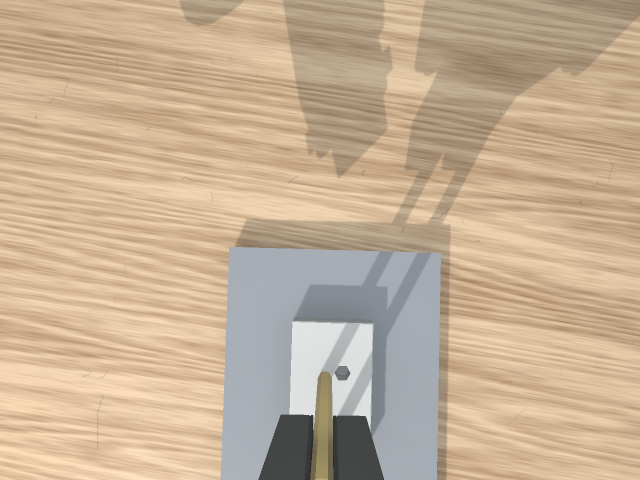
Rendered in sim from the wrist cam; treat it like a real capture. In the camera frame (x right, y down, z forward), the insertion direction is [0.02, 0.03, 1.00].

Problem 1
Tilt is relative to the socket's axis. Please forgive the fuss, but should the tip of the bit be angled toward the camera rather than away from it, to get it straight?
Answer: No
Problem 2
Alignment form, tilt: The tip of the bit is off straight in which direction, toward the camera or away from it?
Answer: The tip is off straight by 4° toward the camera.
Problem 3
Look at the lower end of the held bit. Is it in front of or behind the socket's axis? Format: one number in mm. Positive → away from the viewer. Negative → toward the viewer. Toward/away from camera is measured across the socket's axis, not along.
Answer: 1.1
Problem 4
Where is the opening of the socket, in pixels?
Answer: [342, 373]
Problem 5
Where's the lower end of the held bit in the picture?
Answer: [324, 377]
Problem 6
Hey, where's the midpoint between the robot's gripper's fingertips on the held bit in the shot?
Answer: [323, 437]
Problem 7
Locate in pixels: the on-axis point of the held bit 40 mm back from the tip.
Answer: [322, 447]
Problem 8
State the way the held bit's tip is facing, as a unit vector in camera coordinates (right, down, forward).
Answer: [0.02, -0.03, 1.00]
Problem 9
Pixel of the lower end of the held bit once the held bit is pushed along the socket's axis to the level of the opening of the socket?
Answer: [324, 377]
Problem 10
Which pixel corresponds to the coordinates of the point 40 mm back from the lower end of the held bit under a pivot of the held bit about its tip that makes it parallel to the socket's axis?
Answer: [322, 436]
